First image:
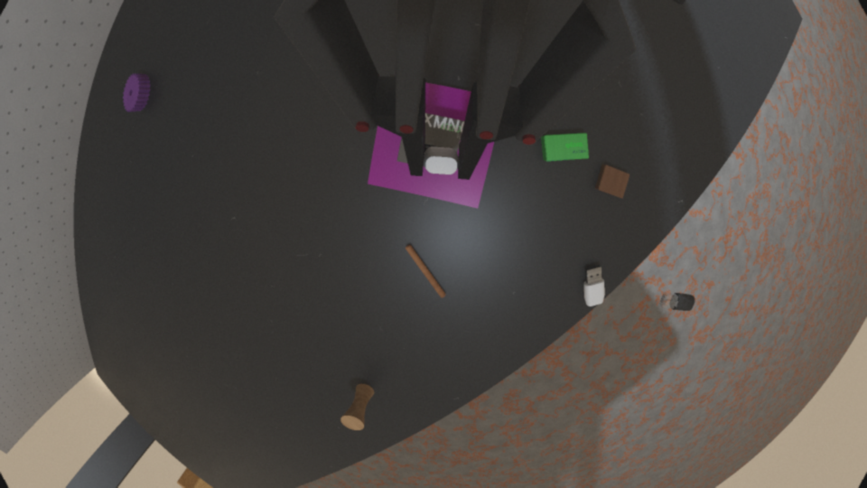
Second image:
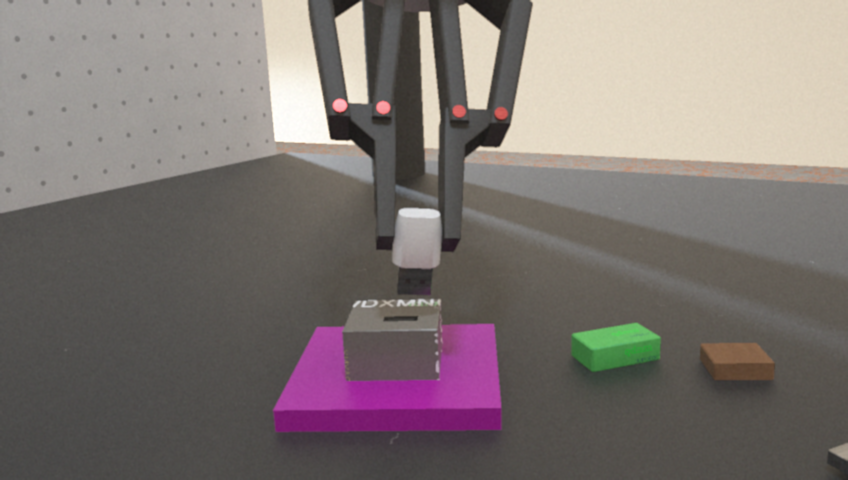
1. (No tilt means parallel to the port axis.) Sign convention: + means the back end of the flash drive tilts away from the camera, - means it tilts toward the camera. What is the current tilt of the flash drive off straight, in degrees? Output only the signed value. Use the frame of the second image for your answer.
-10
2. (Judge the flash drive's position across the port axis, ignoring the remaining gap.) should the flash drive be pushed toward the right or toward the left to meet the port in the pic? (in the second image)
toward the left
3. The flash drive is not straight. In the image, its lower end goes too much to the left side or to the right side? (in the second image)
left
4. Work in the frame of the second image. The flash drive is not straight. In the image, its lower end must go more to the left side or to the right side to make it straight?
right
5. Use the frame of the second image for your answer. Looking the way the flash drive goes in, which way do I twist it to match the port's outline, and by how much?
Clockwise, 8°
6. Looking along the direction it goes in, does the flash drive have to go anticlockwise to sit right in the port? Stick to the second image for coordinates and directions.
No
